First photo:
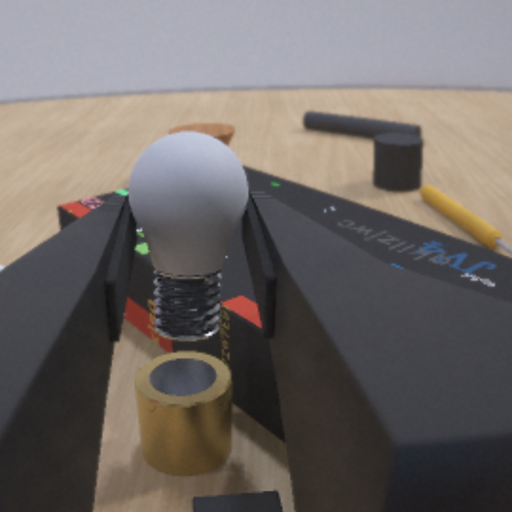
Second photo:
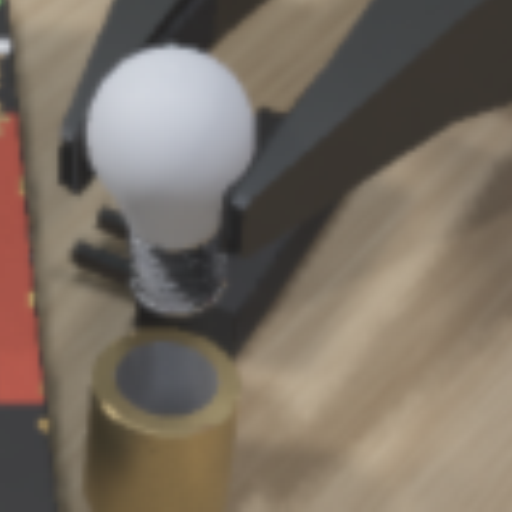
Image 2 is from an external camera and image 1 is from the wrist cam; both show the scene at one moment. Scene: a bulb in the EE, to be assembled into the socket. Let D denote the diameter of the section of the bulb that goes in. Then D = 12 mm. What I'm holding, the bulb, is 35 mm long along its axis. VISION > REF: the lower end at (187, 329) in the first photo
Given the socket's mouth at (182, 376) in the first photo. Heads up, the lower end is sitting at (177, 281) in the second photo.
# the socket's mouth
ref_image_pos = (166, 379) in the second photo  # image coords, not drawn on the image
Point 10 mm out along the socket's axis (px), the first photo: (180, 331)
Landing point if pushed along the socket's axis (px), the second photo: (169, 358)
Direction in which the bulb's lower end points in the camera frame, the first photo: [0.01, 0.97, 0.26]
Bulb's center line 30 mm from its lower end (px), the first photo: (188, 161)
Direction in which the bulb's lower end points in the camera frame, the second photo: [0.04, 0.85, 0.53]
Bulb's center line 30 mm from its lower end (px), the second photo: (169, 102)

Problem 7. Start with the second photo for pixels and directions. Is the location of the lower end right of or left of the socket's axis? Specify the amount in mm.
Right, 0.1 mm
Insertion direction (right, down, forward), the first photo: [0.09, 0.92, 0.38]
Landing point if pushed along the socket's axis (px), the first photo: (190, 386)

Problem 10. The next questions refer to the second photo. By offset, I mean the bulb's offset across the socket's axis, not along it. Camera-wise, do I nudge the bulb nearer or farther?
nearer

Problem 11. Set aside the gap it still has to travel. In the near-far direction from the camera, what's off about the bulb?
It's too far from the camera.

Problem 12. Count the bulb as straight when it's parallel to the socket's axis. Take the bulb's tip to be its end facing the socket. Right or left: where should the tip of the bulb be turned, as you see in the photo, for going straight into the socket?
left

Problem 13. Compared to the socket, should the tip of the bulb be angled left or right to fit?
Left.

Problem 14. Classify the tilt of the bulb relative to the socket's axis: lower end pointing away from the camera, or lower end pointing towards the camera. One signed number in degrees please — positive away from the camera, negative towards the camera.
+6

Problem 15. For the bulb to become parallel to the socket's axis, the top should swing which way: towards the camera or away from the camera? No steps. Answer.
Away
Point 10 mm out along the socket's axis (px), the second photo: (173, 317)
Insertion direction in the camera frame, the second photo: [-0.08, 0.89, 0.44]
